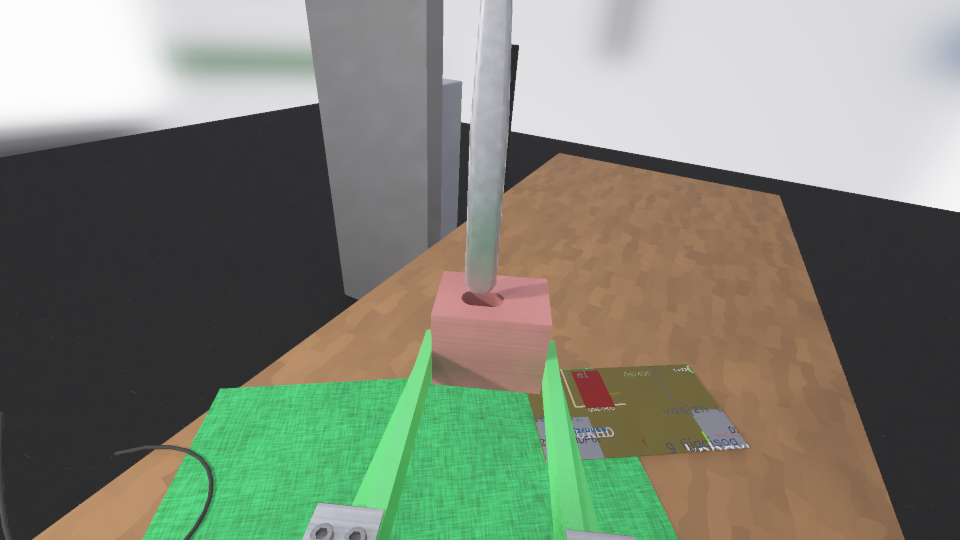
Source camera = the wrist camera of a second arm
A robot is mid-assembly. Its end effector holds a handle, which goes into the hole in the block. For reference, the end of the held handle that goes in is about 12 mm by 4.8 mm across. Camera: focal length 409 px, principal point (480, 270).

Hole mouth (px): (483, 298)
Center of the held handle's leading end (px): (479, 291)
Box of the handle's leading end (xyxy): [470, 288, 489, 294]
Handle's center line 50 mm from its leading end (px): (487, 164)
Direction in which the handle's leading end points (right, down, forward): [-0.05, 0.85, 0.53]
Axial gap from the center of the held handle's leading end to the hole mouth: 4.1 mm
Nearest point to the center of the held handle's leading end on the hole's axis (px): (483, 290)
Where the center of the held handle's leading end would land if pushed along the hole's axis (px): (479, 300)

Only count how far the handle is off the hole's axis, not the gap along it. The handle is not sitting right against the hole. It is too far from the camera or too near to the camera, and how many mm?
Too near to the camera, by 1.0 mm.

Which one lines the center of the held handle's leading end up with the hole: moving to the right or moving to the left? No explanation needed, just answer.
Right
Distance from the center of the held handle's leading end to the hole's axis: 1.7 mm
